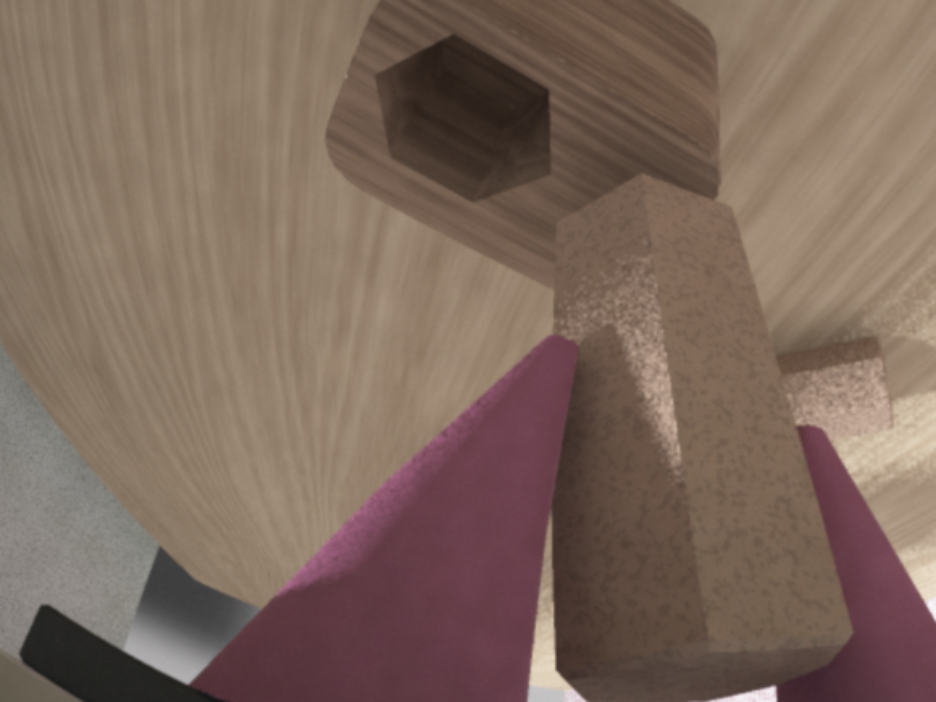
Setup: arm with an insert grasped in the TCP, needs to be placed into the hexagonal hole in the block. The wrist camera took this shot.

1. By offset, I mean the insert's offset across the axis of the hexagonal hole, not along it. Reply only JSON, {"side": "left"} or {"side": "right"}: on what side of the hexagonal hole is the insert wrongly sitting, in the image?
{"side": "right"}
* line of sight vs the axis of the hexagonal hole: 40.2°
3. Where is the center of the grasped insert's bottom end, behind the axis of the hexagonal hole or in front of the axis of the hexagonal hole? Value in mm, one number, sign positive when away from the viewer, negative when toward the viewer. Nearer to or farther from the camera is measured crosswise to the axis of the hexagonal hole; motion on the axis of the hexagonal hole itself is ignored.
8
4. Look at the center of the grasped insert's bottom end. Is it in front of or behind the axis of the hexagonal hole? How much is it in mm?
behind, 8 mm
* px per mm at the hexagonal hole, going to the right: 5.1
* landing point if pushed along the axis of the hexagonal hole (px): [650, 211]
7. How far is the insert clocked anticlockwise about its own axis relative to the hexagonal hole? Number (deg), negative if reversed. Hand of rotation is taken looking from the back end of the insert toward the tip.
6.8
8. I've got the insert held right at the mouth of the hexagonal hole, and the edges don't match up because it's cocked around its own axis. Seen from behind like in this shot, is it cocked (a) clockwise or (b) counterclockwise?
b
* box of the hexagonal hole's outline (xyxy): [376, 39, 551, 199]
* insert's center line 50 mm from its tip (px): [677, 485]
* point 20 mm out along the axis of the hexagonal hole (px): [430, 194]
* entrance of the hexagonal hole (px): [463, 125]
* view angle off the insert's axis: 41.6°
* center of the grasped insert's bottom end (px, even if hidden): [646, 249]
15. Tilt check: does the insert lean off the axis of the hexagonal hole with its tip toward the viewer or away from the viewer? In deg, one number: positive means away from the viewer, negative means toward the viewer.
6.9
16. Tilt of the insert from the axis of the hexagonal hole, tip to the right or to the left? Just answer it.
left
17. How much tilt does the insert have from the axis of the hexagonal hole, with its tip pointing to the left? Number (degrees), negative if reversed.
6.9
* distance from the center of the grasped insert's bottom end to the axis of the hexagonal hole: 41 mm
